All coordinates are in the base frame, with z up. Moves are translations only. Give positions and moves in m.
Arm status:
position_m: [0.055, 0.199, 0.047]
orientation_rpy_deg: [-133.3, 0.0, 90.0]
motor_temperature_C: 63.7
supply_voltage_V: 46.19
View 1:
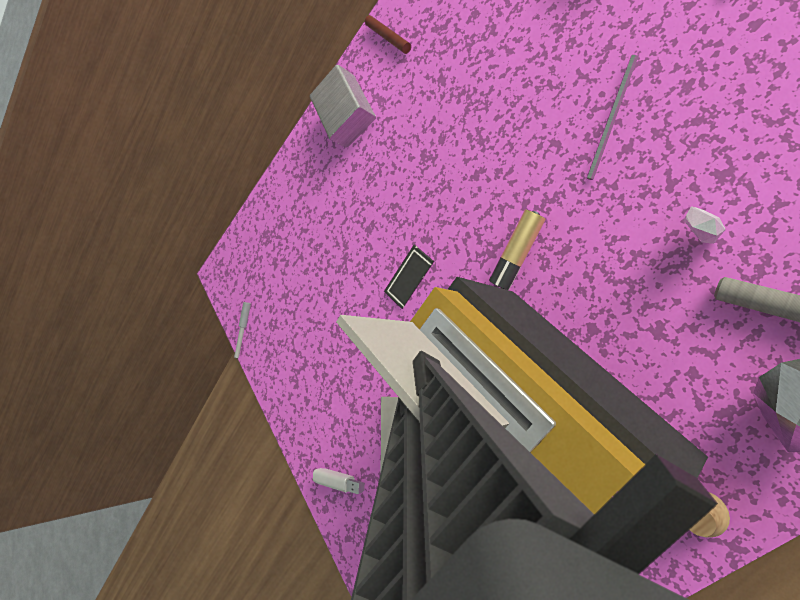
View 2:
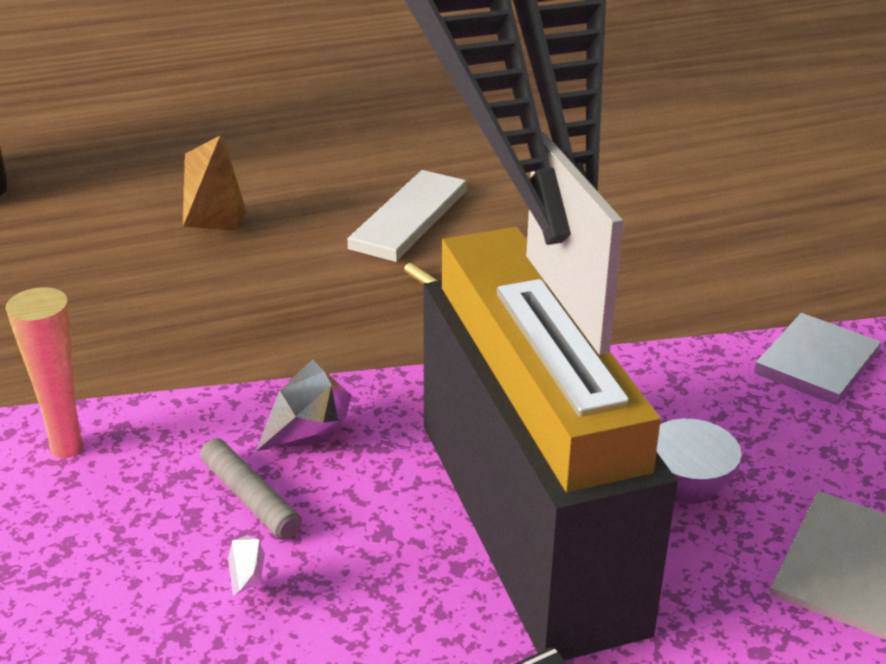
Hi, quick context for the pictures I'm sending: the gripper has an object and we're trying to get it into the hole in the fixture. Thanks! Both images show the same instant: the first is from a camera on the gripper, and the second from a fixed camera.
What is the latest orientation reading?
[-133.3, 0.0, 90.0]
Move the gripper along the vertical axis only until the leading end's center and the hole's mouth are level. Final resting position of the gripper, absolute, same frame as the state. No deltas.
[0.055, 0.199, 0.030]
